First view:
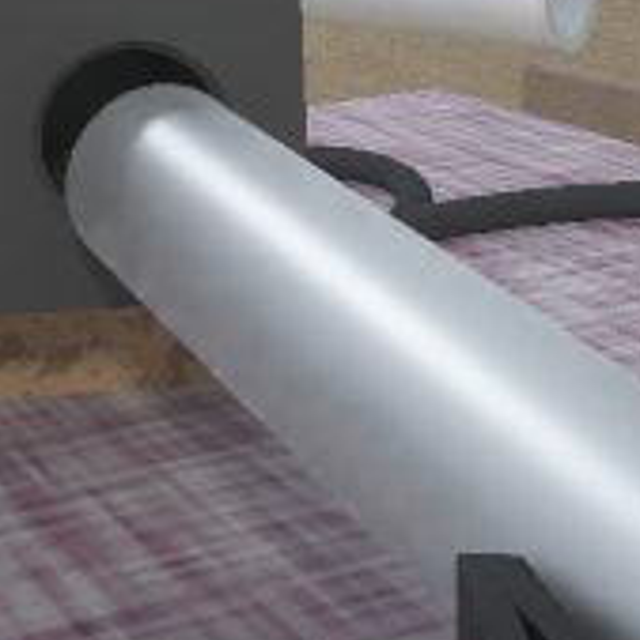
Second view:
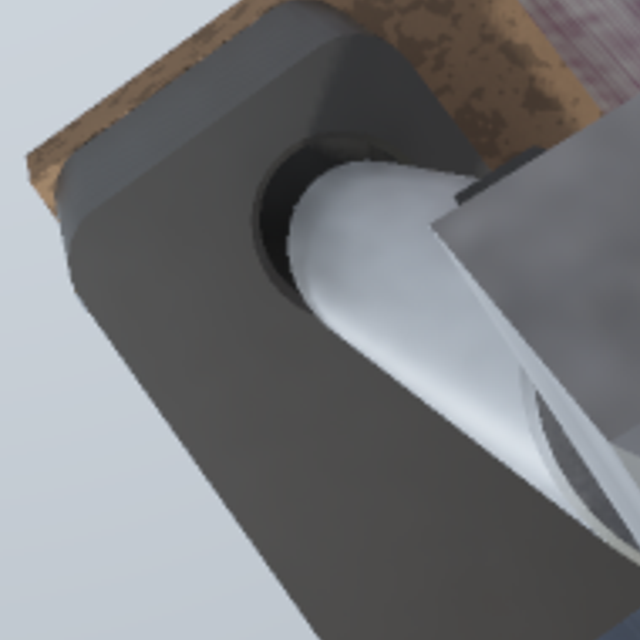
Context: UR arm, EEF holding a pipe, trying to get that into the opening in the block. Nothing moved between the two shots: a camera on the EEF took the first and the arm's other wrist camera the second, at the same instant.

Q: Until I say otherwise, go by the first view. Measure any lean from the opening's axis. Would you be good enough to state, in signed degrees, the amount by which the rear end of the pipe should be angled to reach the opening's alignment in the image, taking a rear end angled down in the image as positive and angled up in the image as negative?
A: -5°

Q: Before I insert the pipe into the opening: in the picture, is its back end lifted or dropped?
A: Dropped

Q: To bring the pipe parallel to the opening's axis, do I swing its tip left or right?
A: Right
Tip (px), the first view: [157, 178]
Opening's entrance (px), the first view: [135, 143]
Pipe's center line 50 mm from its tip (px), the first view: [417, 391]
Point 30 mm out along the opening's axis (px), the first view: [194, 217]
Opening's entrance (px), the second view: [346, 226]
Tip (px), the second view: [377, 253]
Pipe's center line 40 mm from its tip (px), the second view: [470, 294]
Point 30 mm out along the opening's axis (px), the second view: [417, 314]
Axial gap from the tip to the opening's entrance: 12 mm
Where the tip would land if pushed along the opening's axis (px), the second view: [351, 221]
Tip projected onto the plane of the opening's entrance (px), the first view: [135, 150]
